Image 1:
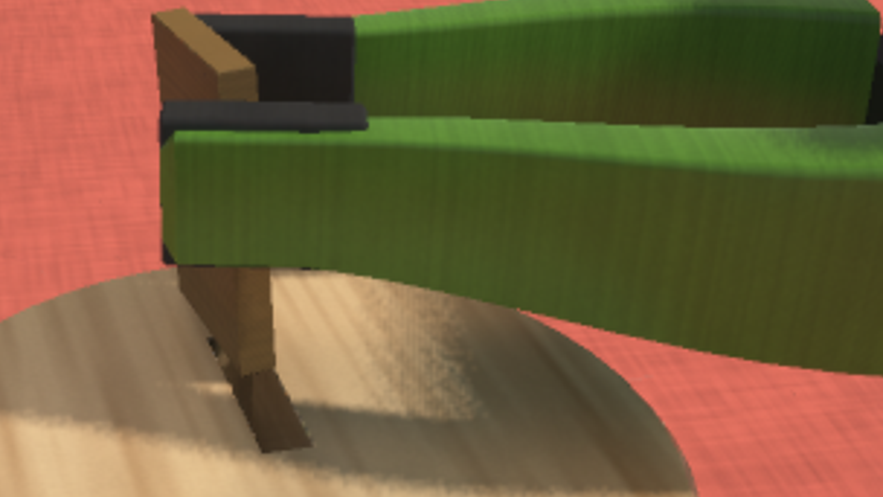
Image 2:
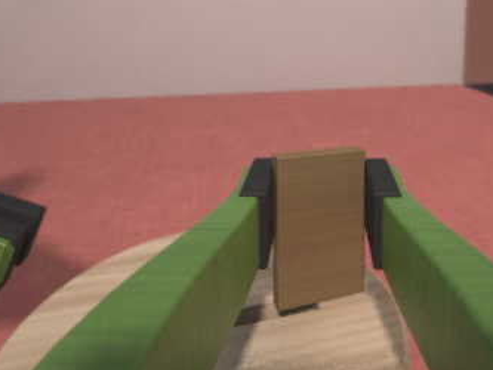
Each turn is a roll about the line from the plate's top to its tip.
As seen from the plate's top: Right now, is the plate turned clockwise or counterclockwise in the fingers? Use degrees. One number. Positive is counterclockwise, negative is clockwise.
+22
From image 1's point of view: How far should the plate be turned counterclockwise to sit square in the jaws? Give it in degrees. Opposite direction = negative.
-22
